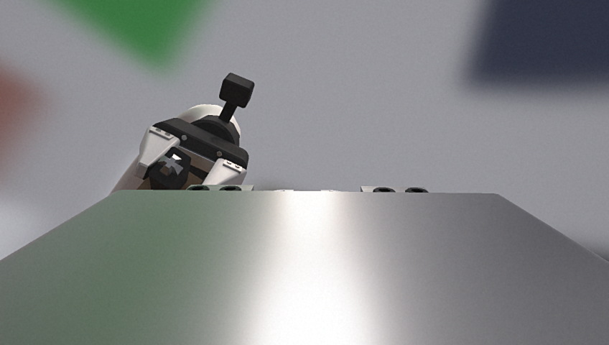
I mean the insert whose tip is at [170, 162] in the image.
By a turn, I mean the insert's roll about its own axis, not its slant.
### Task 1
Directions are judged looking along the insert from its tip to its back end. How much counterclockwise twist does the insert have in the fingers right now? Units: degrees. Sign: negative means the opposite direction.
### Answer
-10
